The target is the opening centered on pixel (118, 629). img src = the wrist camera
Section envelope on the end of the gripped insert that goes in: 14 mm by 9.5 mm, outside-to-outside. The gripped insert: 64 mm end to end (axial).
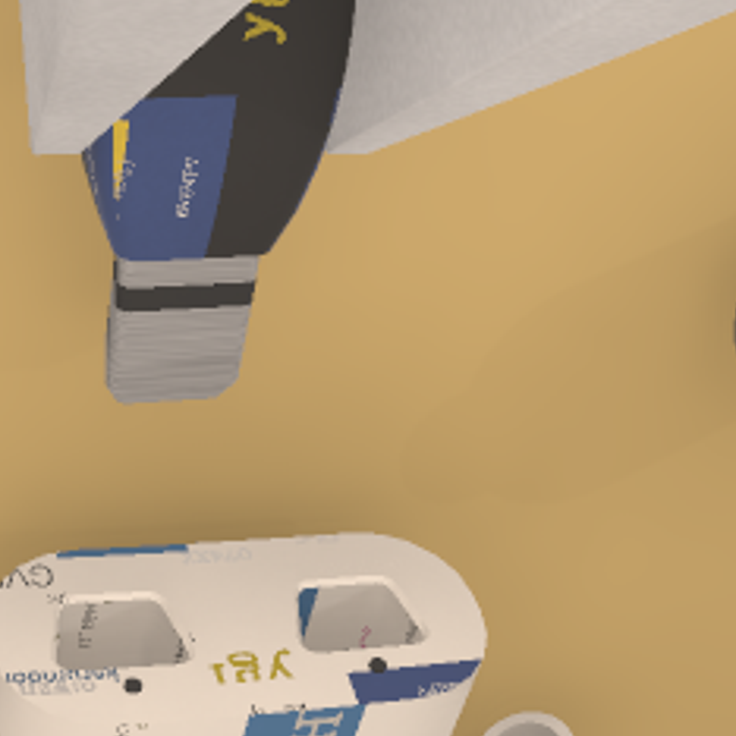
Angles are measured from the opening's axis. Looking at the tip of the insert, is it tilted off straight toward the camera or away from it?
Away

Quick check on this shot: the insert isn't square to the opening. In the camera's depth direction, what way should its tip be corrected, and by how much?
Toward the camera, 2°

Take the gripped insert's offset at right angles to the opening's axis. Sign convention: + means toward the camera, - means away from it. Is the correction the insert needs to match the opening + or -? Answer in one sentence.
The correction is +.
